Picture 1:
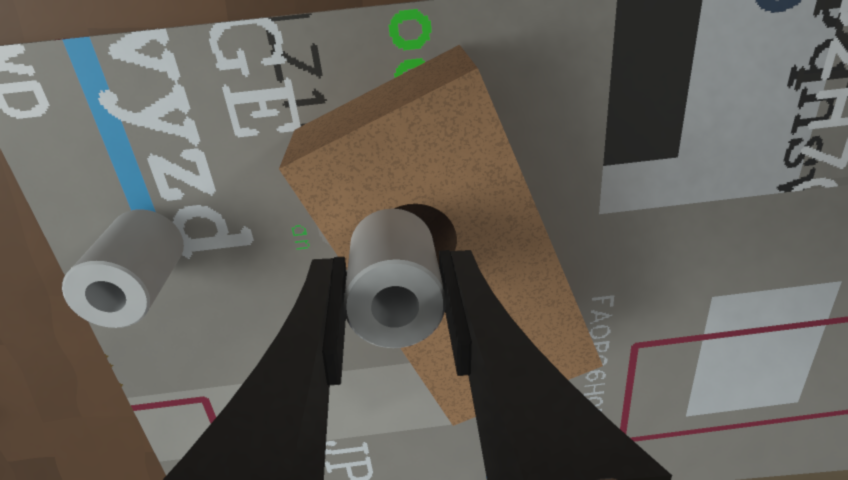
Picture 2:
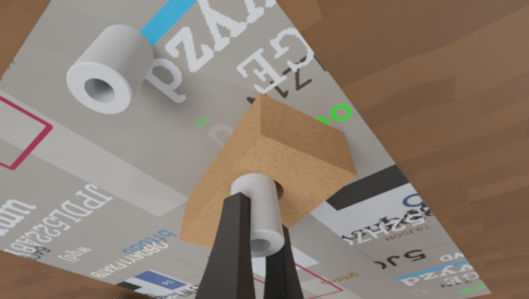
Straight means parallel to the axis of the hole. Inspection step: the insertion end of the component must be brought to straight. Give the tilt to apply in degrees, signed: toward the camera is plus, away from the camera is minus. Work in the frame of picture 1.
6°
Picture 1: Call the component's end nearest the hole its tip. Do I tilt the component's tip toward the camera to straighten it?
Yes.
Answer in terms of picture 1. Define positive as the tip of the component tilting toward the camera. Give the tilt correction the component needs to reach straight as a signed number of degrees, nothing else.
6
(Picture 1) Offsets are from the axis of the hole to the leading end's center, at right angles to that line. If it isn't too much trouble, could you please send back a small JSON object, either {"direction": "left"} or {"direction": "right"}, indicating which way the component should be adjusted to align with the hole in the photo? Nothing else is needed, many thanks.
{"direction": "right"}
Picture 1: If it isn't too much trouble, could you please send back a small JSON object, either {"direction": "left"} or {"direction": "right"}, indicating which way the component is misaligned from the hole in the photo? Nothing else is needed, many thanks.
{"direction": "left"}
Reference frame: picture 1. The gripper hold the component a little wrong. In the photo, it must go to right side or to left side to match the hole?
Right side
